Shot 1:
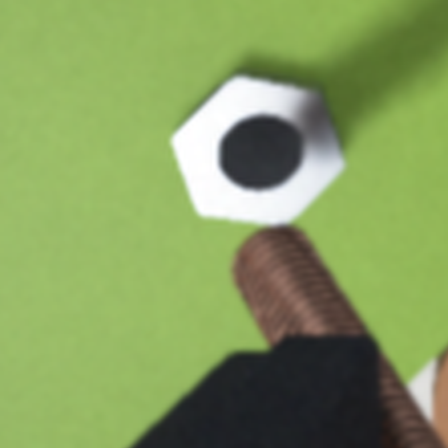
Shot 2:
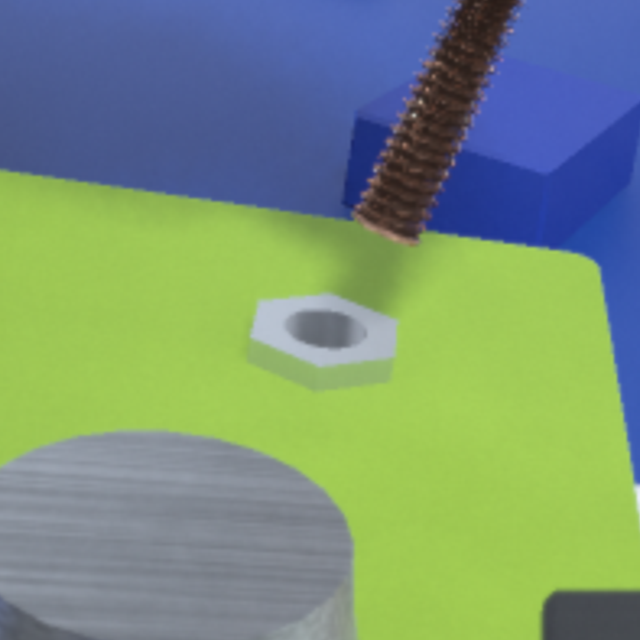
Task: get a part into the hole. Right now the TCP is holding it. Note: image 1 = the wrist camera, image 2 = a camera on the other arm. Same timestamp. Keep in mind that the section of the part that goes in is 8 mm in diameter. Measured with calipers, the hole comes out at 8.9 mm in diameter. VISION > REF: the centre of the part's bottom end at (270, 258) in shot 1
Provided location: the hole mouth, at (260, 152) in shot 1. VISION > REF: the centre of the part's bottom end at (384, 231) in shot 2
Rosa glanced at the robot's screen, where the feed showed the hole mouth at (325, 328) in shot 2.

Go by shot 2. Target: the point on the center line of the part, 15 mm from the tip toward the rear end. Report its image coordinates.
(444, 99)
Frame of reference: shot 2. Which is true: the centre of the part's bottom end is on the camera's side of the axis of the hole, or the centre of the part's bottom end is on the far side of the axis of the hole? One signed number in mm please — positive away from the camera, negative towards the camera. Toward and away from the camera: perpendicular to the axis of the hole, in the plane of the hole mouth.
-2
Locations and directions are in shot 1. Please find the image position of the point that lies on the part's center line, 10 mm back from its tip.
(303, 313)
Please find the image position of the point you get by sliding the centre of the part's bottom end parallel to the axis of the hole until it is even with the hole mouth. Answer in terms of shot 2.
(366, 343)
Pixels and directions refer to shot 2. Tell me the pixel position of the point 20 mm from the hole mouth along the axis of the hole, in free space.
(353, 152)
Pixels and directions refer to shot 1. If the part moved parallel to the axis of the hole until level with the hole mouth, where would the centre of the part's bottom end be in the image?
(277, 193)
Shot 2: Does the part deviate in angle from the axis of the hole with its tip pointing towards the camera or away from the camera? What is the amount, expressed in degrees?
13 deg towards
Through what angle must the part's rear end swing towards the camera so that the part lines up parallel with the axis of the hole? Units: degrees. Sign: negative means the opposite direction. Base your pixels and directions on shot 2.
13
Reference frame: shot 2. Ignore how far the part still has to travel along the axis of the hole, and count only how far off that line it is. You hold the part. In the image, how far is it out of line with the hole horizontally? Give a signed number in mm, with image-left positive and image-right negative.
-4 mm
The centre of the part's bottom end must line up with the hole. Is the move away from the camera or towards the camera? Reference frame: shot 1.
Towards
